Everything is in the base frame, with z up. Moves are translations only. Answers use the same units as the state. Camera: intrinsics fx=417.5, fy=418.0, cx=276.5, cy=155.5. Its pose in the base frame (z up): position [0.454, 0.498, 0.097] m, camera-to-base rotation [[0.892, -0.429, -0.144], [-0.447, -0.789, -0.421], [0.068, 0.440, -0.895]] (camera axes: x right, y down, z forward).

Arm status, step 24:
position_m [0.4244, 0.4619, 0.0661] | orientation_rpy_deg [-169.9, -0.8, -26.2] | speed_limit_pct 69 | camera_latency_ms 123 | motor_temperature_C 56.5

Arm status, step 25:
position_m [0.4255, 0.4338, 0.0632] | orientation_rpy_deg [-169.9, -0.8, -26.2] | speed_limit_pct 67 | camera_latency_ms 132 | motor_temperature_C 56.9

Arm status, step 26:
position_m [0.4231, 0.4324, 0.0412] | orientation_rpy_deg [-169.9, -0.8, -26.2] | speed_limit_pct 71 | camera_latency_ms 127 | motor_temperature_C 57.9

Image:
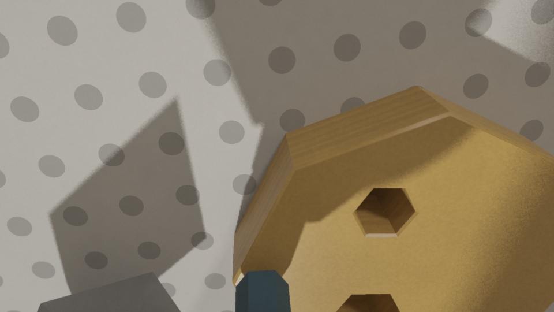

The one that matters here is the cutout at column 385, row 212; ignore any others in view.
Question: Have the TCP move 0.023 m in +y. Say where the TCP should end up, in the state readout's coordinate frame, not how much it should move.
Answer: [0.4231, 0.4554, 0.0412]
